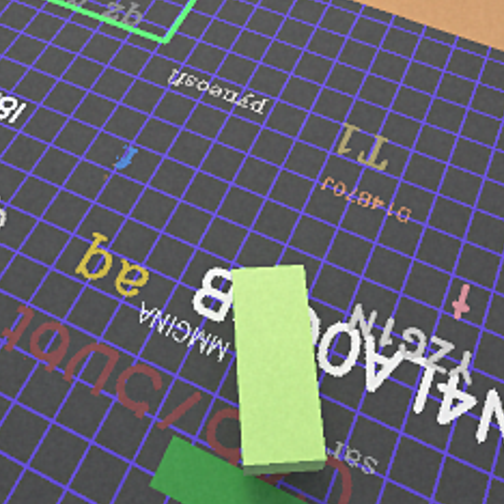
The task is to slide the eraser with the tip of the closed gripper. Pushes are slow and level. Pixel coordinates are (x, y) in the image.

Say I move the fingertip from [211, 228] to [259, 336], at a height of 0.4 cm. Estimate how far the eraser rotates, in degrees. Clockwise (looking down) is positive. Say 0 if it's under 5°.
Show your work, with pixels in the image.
In the image, it goes mostly down.
The center of mass is at [275, 364].
The push's line passes through the center of mass.
Pushing down, through the center of mass, slides it with almost no turn.
Answer: 0
